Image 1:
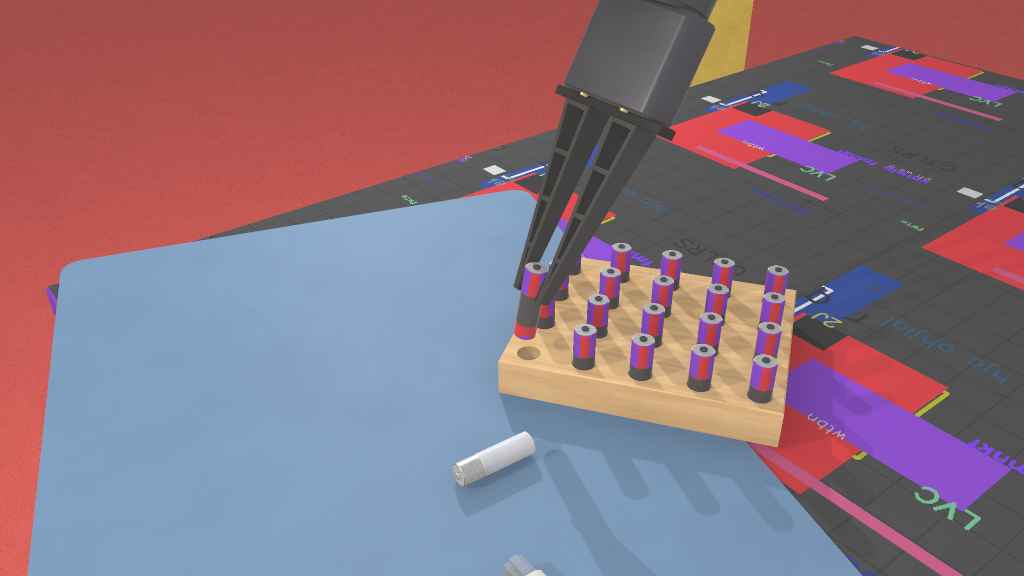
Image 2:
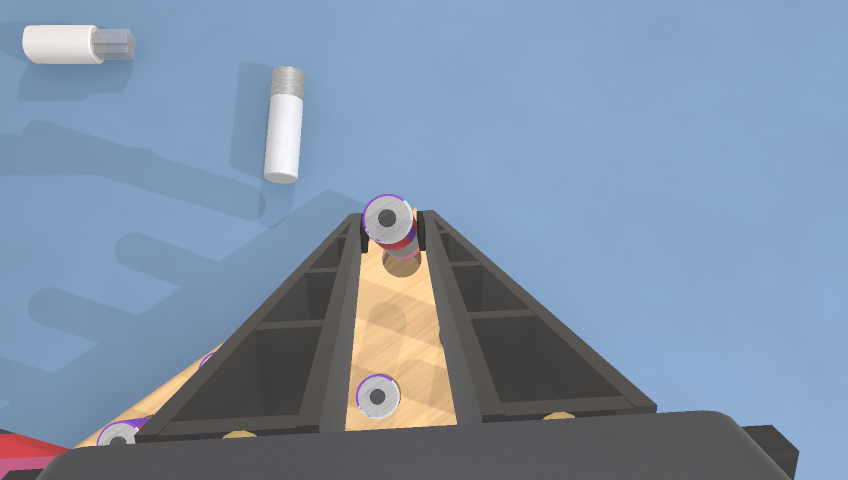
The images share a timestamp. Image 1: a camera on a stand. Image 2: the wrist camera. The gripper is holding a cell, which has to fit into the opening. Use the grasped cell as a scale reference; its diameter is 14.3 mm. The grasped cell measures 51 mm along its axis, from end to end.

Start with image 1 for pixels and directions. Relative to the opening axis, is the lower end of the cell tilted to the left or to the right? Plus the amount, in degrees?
Left, 8°
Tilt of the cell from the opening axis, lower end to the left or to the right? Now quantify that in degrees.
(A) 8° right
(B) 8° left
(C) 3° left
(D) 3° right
B
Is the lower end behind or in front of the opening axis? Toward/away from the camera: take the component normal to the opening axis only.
In front
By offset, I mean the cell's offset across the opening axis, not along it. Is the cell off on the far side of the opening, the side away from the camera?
No
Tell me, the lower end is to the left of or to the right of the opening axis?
Left
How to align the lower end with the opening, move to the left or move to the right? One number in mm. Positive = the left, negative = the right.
-2.7
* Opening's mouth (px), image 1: x=528, y=353
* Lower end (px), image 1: x=524, y=333
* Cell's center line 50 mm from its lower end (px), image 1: x=536, y=267
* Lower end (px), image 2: x=402, y=240
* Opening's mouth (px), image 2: x=401, y=258
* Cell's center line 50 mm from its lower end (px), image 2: x=387, y=218
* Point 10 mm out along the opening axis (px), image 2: x=401, y=252
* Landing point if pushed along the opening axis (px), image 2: x=402, y=250
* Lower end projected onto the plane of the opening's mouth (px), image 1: x=524, y=354
